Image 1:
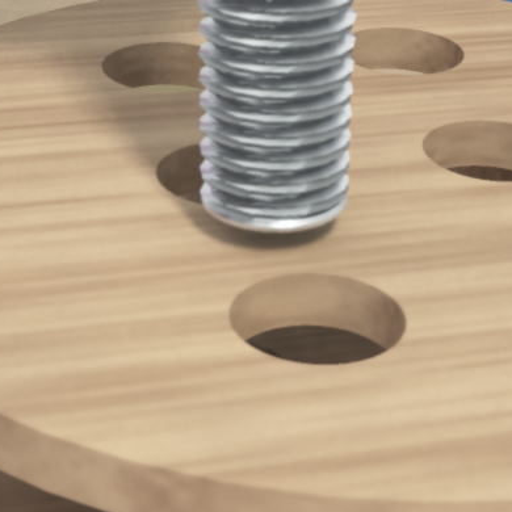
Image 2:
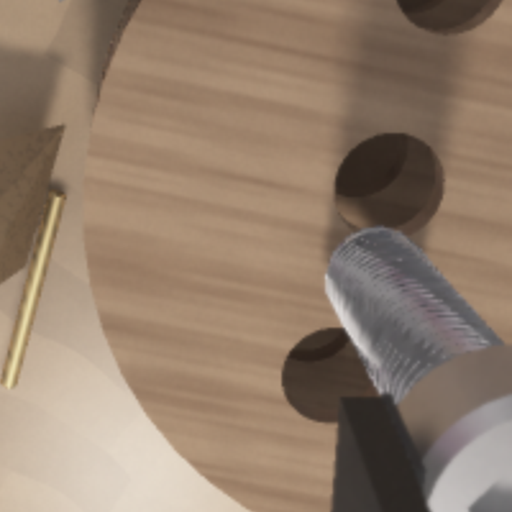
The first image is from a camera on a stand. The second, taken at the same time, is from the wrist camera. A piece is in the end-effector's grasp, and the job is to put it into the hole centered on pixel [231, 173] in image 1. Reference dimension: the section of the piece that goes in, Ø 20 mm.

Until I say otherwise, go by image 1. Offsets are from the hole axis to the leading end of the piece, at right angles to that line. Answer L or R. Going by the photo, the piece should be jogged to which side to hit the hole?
L
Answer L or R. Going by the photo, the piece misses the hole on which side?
R
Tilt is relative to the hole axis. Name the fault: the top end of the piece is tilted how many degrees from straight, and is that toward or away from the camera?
2 degrees away from the camera
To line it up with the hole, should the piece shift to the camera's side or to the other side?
the other side
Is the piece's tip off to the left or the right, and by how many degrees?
The right, 2°
